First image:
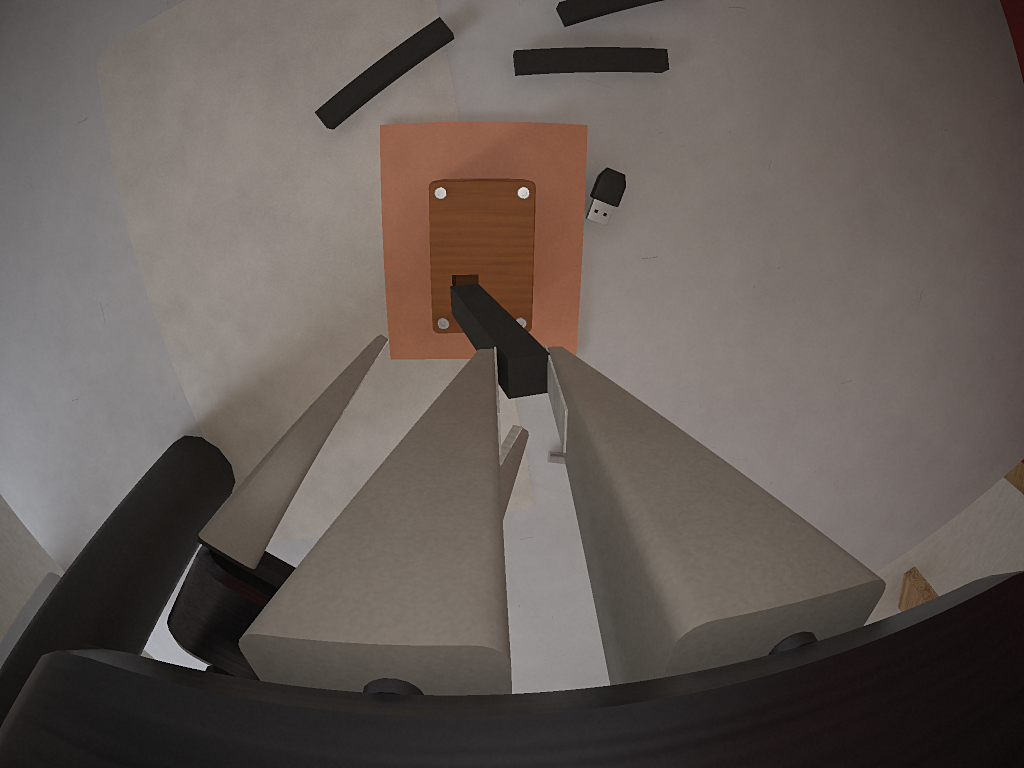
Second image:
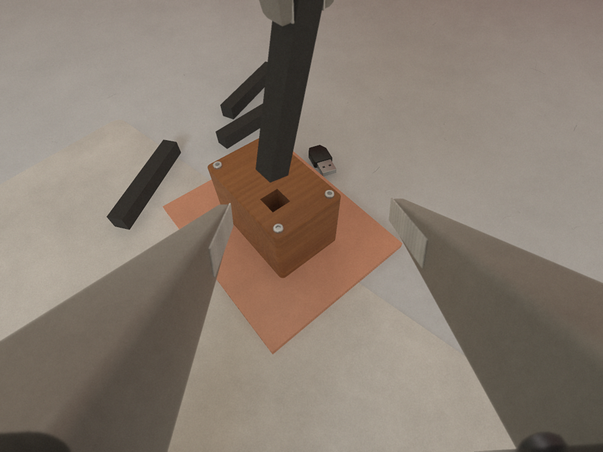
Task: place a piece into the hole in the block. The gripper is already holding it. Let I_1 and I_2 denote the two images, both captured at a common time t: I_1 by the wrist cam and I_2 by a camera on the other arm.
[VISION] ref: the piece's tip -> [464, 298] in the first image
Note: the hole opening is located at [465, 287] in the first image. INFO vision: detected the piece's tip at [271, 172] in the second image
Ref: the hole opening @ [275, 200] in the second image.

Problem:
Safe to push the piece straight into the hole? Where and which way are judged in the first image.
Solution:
No. Swing the piece's back end 15° left, pivoting on its tip. Shift the piece 1 mm left. Then slide it straight in.
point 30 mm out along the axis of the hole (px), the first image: [462, 305]
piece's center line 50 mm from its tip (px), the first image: [497, 338]
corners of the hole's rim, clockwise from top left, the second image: [259, 199], [277, 188], [290, 201], [272, 212]
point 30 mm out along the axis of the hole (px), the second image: [270, 161]
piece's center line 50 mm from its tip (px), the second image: [287, 73]
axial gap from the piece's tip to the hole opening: 21 mm
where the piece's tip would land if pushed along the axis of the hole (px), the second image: [275, 199]
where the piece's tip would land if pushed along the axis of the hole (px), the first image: [466, 286]
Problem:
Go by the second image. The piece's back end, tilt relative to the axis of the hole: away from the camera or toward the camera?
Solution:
away
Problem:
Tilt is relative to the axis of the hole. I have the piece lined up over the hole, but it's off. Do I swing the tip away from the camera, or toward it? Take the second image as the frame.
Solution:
Away from the camera.
